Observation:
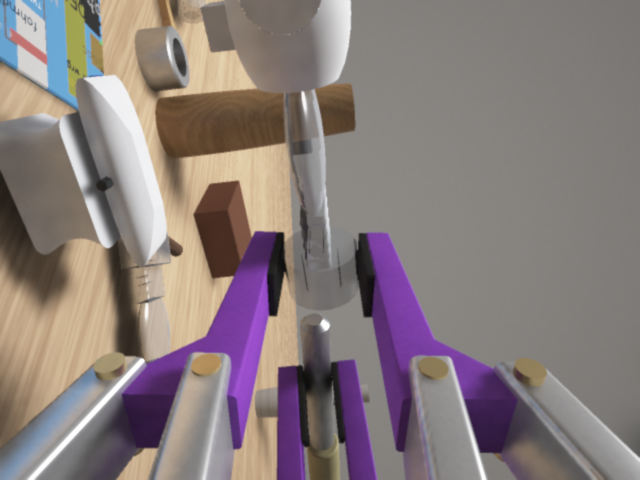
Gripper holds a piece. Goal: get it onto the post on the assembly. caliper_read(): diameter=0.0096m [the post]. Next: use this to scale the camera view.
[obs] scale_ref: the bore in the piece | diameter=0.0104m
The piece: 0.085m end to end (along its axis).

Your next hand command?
Tilt the piece's back end 4° right and 5° away from the camera, pivoting on its leading end. Move the piece 3.5 mm left and 2.2 mm away from the camera. Then guide it straight on.

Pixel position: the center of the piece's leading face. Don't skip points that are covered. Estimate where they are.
[323, 285]

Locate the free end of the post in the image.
[314, 319]

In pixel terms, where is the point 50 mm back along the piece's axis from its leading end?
[302, 121]

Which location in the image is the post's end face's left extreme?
[305, 319]

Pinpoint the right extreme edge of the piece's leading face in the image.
[358, 281]

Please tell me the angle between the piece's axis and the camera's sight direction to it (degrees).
48°

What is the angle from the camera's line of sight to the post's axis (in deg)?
48°

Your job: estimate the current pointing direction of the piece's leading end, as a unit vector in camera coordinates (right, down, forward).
[0.10, 0.80, 0.59]

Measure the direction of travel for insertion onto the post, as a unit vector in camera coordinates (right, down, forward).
[0.04, 0.86, 0.51]

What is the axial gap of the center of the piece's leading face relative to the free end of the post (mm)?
15.1 mm

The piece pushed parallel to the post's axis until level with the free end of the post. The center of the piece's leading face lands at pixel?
[325, 323]

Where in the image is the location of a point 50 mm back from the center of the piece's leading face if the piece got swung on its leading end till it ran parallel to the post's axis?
[315, 113]
